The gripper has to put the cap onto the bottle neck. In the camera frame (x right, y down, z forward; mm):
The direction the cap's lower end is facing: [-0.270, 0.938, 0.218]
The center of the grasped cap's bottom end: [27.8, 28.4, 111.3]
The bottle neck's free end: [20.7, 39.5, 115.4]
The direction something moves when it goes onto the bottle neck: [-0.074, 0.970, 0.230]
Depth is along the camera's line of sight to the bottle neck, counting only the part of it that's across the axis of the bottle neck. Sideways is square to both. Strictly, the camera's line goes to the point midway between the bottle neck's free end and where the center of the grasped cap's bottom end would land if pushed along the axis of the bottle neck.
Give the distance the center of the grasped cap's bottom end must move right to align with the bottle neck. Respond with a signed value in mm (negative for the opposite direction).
-6.3

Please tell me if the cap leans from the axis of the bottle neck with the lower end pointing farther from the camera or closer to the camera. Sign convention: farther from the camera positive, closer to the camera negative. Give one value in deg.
-3

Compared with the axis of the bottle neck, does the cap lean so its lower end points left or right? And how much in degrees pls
left, 11 degrees
